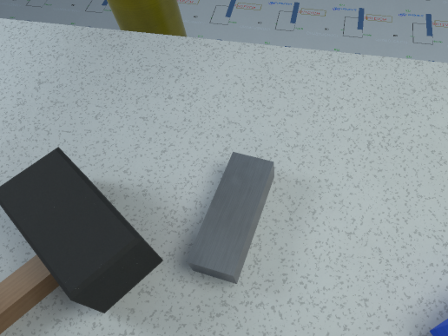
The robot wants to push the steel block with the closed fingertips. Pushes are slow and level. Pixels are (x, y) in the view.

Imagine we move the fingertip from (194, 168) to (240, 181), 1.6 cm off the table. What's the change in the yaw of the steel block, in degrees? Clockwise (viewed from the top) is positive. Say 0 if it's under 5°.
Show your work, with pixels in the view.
In the view, it goes mostly right.
The center of mass is at (234, 214).
The push's line passes above the center of mass.
Pushing right, above the center of mass, turns it clockwise.
Answer: 22
